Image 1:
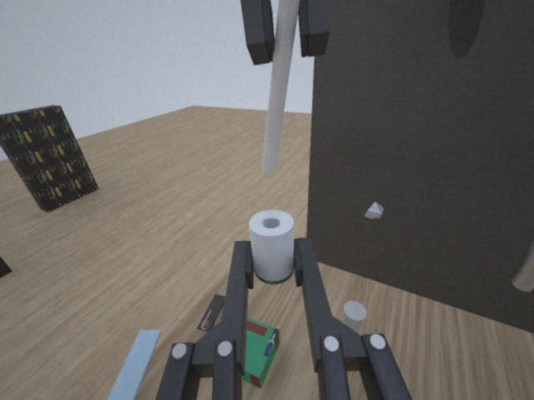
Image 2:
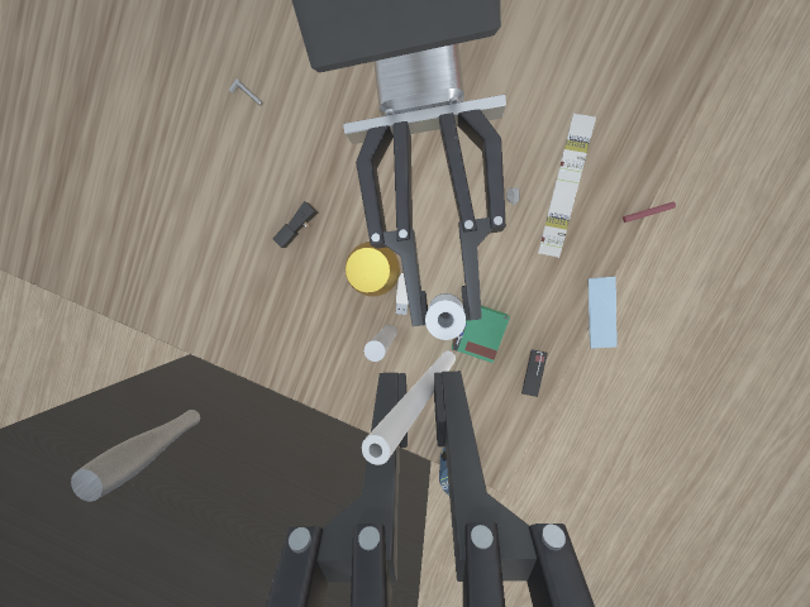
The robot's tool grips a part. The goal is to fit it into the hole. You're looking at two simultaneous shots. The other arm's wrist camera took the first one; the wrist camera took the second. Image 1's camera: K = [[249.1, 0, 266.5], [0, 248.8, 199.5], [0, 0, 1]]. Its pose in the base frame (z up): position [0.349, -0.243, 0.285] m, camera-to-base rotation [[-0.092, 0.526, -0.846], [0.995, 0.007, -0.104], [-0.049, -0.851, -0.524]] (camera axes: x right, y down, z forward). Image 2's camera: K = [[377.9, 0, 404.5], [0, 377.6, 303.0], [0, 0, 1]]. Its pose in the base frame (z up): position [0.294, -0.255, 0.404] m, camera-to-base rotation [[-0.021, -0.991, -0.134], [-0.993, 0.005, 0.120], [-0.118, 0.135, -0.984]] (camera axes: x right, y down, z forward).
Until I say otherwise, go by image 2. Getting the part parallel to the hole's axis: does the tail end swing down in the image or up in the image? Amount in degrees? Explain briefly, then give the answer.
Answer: Tip at (448, 358)
50 mm back along its center line: (423, 390)
If it were straight, that would be at (448, 403)
The difference has a component of 11.1 px up in the image
At about 2.94 px/mm, that's 11.1 / 2.94 = 3.8 mm
Its tail end leans asin(3.8 / 50) = 4° that way, so its tip points down in the image
=> down, 4 degrees
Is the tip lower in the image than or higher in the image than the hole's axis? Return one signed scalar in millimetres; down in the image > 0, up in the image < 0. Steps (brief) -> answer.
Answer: Tip at (448, 358), hole at (445, 320)
Gap along the axis ≈ 19.9 mm
Pushed straight in, it lands at (448, 346)
Its miss has a component of 26.1 px down in the image
Scale that way ≈ 1.95 px/mm
Offset = 26.1 / 1.95 = 13.4 mm
=> 13.4
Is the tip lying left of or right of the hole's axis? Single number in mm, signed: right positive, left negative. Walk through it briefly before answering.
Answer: Tip at (448, 358), hole at (445, 320)
Gap along the axis ≈ 19.9 mm
Pushed straight in, it lands at (448, 346)
Its miss has a component of 3.4 px right
Scale that way ≈ 2.01 px/mm
Offset = 3.4 / 2.01 = 1.7 mm
=> 1.7
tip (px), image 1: (268, 169)
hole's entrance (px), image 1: (271, 221)
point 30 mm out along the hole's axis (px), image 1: (268, 159)
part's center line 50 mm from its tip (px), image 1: (284, 39)
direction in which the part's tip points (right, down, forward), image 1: [-0.10, 0.80, 0.59]
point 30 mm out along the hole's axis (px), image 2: (444, 334)
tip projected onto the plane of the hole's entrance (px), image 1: (270, 205)
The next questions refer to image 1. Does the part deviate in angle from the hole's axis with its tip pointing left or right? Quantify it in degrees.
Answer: left, 9 degrees
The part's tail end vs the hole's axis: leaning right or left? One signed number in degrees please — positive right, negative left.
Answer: 9
